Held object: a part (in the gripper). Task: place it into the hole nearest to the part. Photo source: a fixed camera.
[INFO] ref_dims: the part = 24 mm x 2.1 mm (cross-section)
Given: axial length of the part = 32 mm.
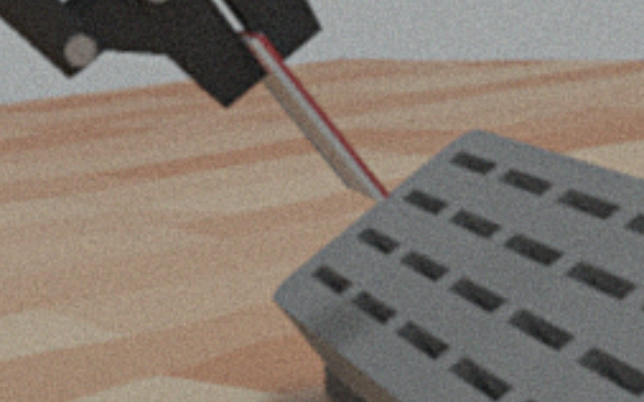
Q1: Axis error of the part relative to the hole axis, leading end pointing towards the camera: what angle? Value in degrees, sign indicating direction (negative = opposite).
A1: 0
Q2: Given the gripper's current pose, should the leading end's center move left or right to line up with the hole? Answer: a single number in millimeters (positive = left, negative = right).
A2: 0.4
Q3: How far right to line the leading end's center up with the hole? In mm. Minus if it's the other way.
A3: -0.4
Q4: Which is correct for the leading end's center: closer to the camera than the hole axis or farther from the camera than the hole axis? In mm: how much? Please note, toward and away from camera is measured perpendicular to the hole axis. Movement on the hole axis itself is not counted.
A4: 0.0 mm
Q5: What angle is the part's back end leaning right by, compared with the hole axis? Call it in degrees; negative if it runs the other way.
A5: 0
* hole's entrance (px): (423, 265)
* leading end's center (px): (368, 192)
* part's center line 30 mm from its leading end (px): (251, 45)
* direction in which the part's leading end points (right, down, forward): [0.64, 0.74, 0.21]
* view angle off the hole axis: 75 degrees
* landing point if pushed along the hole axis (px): (425, 263)
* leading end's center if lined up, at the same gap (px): (366, 193)
